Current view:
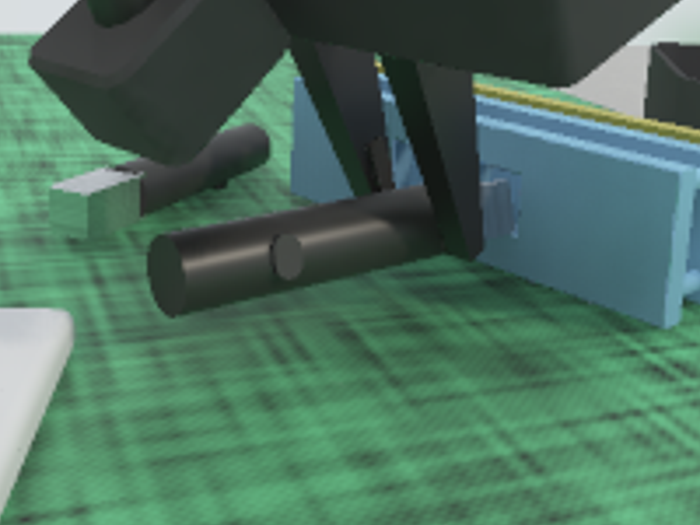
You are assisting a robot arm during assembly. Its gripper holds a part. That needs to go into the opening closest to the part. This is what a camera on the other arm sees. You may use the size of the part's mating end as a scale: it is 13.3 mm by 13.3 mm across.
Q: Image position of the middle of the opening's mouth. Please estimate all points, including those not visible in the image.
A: [494, 197]
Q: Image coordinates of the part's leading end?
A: [494, 206]
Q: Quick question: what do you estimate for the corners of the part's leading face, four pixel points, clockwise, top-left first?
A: [474, 182], [509, 181], [515, 231], [479, 230]
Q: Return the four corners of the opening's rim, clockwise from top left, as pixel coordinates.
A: [474, 163], [519, 175], [515, 233], [470, 218]
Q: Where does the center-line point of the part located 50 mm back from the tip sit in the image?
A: [342, 238]
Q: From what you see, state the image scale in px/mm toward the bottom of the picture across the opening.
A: 3.9
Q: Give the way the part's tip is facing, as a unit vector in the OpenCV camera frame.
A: [0.76, -0.09, 0.65]
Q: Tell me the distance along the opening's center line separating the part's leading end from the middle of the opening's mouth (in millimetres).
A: 2.2 mm
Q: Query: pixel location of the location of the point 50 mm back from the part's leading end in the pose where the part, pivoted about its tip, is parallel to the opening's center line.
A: [350, 242]
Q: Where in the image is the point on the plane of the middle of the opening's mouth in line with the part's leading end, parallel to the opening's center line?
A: [499, 205]
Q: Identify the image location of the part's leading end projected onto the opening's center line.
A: [489, 198]
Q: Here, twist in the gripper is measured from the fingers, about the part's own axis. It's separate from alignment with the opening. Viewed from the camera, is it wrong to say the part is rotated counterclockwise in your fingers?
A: No
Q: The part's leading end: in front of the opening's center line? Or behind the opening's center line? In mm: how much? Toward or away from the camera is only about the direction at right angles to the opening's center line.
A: In front, 1.0 mm
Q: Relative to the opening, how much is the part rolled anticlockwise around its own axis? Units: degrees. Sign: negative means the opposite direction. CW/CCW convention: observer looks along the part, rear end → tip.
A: 15
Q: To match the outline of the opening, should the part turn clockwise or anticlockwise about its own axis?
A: Clockwise
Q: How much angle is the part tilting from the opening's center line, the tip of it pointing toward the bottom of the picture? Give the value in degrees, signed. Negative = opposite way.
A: 1
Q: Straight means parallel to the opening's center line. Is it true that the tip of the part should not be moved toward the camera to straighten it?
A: Yes
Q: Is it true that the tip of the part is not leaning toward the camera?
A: No
